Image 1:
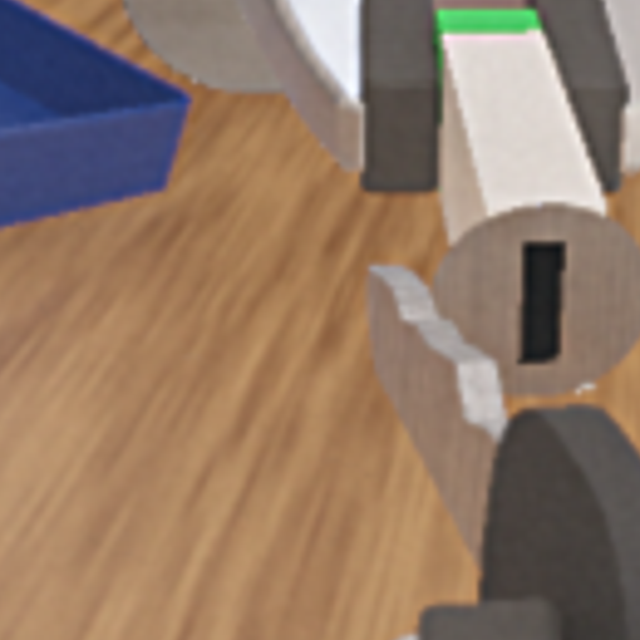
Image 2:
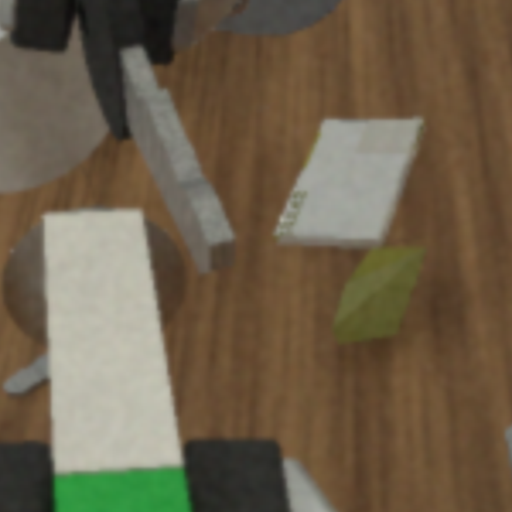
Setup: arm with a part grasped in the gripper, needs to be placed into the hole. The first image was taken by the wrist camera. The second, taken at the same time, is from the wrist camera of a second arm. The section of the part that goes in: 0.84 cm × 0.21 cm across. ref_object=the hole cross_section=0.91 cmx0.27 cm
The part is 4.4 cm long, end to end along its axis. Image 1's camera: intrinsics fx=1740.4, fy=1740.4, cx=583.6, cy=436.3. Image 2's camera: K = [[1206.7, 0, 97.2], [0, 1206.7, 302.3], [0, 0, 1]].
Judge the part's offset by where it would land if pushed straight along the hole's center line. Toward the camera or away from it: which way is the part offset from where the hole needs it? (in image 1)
Toward
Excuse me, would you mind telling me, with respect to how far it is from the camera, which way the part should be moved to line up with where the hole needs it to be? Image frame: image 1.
Farther from the camera
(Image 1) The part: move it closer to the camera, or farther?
Farther
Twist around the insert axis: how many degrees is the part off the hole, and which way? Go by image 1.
6°, clockwise
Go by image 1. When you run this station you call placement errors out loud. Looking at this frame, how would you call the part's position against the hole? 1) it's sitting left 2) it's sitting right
1
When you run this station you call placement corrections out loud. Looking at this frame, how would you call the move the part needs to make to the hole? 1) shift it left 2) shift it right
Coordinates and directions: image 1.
2
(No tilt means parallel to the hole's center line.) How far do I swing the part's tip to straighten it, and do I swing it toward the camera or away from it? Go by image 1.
2°, toward the camera
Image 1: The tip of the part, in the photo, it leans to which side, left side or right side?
left
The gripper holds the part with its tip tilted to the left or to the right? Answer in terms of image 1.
The tip is tilted to the left.
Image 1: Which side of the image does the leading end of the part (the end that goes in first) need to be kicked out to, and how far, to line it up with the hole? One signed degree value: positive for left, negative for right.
-11°
